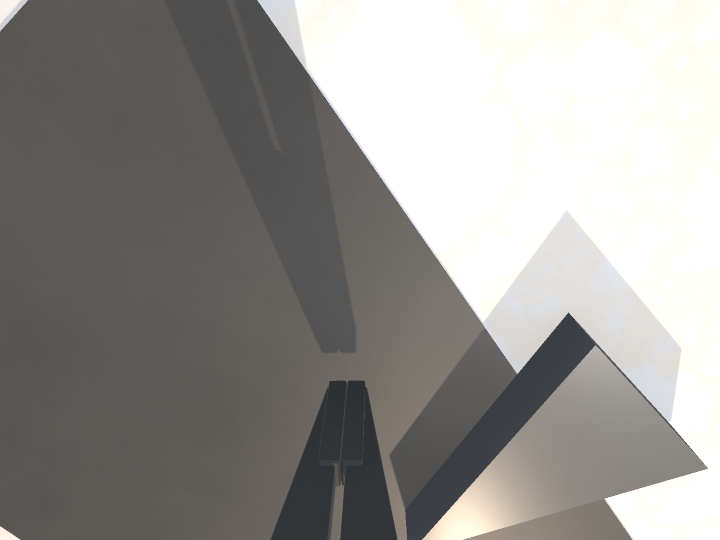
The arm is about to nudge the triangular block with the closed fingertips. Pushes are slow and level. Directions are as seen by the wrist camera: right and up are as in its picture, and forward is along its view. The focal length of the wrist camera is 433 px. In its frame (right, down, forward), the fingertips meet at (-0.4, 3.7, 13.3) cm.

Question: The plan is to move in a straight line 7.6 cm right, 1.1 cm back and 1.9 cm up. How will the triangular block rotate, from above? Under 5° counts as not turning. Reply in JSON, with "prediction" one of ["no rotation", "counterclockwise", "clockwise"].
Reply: {"prediction": "clockwise"}

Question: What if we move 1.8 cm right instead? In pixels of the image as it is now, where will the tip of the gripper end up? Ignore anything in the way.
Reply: (406, 391)
